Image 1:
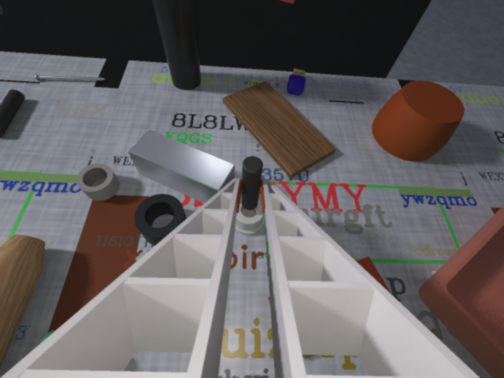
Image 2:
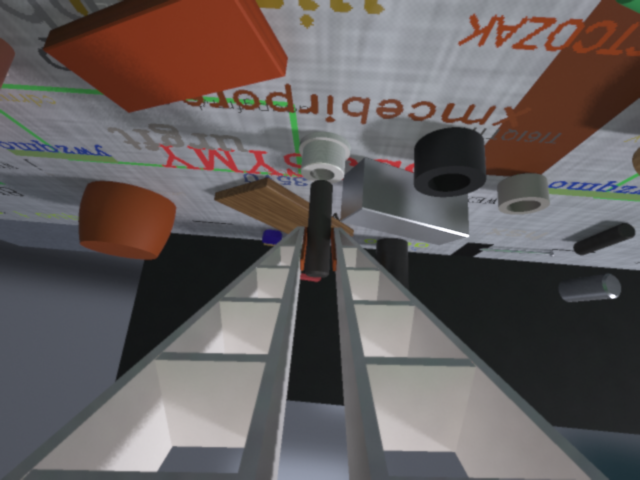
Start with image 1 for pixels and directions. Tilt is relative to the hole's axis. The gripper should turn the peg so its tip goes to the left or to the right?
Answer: So the tip goes to the left.

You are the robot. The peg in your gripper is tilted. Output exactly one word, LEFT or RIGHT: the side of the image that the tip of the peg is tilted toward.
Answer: RIGHT

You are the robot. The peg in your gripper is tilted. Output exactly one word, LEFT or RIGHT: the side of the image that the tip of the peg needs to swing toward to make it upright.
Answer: LEFT

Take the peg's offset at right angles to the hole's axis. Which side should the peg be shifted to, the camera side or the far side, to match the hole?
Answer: The camera side, 2.7 mm.

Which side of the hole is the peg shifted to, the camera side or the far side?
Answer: The far side, 2.7 mm.
